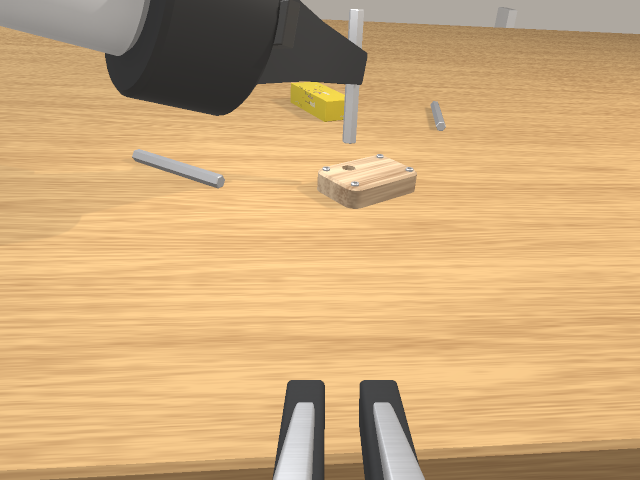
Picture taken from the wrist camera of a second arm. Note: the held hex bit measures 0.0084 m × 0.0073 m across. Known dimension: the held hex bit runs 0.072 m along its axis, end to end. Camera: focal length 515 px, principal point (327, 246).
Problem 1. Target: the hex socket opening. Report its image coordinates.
(348, 167)
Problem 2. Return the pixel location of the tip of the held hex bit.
(349, 142)
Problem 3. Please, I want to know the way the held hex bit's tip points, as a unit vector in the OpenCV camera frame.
[-0.04, 0.92, 0.40]
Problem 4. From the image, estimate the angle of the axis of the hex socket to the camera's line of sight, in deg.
69.0°
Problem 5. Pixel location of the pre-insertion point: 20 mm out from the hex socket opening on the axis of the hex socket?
(351, 135)
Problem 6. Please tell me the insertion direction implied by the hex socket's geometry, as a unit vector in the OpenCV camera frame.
[-0.05, 0.87, 0.50]
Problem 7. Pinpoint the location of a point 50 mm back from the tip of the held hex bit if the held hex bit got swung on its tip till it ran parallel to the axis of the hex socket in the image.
(355, 53)
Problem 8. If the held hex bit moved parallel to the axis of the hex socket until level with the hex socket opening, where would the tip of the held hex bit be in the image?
(347, 166)
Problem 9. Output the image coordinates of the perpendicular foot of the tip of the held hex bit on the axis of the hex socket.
(350, 143)
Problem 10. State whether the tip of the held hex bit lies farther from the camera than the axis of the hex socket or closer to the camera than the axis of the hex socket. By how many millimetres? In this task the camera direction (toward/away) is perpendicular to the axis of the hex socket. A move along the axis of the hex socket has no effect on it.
farther, 2 mm
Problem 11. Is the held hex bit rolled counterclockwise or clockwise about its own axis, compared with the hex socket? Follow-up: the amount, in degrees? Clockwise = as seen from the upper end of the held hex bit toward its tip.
Hard to tell from this view: somewhere between 17.0° clockwise and 16.0° counterclockwise. I'd look again from closer, or from another side.
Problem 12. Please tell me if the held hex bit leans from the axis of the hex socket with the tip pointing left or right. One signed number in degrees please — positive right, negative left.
1.1
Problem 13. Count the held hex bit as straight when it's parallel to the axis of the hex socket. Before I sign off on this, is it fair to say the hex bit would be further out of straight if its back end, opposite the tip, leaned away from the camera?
Yes
